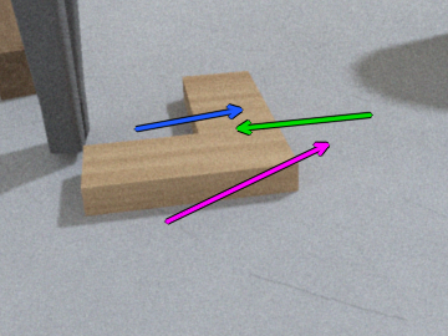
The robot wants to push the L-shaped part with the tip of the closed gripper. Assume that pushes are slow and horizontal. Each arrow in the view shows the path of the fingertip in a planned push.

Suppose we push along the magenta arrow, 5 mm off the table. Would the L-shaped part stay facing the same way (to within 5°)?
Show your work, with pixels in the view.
The push goes from [167, 221] to [326, 144].
In the view, it goes mostly right.
The center of mass is at [207, 139].
The push's line passes below the center of mass.
Pushing right, below the center of mass, turns it counterclockwise.
Answer: No.
